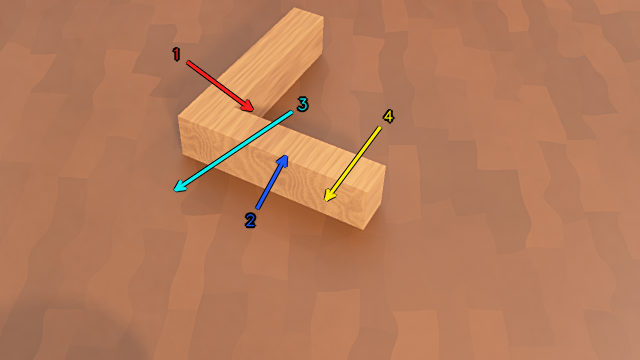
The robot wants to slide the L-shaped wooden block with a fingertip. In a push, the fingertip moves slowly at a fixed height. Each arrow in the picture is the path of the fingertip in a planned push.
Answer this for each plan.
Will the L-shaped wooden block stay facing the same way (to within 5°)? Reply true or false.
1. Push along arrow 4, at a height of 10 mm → false
